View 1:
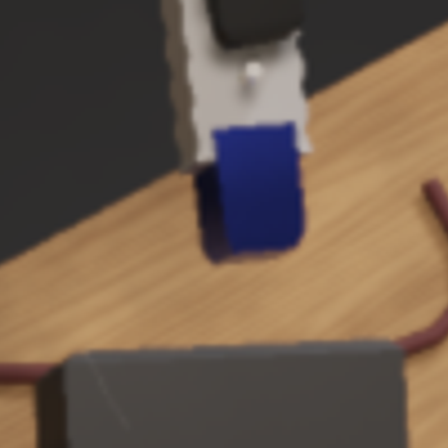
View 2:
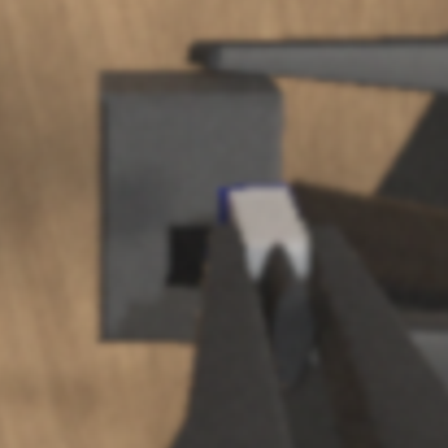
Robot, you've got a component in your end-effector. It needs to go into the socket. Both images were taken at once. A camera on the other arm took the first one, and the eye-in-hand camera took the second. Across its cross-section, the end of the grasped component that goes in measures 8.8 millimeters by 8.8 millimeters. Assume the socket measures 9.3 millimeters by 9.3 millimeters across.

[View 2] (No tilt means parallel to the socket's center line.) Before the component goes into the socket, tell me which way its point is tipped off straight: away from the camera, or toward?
Toward
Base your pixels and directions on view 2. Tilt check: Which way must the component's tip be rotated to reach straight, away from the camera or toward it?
The tip must be rotated 4° away from the camera.
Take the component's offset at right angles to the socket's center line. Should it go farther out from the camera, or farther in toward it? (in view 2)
Farther out from the camera, 6.0 mm.
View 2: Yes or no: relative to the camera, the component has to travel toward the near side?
No
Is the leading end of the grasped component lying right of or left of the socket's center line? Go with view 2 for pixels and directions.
right
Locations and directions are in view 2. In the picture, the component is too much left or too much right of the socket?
Too much right
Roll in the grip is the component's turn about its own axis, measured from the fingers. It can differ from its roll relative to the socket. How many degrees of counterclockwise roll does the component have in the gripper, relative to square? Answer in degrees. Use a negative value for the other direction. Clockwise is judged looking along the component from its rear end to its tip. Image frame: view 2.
3
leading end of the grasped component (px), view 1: [254, 257]
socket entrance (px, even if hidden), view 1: [170, 355]
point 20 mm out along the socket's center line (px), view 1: [161, 172]
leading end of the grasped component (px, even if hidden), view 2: [250, 213]
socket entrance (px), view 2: [200, 255]
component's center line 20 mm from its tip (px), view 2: [268, 265]
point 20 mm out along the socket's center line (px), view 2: [211, 298]
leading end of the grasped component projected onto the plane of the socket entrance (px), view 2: [243, 197]
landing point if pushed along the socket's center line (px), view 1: [259, 346]
